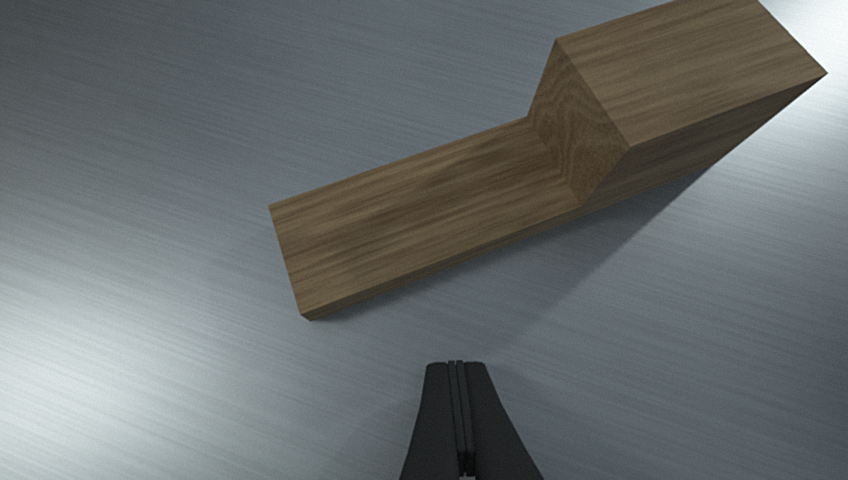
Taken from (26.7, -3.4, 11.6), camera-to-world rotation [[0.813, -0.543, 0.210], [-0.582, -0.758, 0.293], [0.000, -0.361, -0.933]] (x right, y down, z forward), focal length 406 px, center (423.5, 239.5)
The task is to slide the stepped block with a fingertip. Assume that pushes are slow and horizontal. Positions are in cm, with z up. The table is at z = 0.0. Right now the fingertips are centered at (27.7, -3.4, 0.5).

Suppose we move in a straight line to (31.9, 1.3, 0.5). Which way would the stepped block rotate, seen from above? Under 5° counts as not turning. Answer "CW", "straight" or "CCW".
CW

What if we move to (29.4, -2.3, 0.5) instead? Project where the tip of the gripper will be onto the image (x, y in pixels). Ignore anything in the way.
(481, 300)

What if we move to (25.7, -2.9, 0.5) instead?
(382, 404)

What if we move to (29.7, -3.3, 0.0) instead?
(508, 327)

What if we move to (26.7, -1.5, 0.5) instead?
(383, 334)

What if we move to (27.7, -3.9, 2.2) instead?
(475, 388)
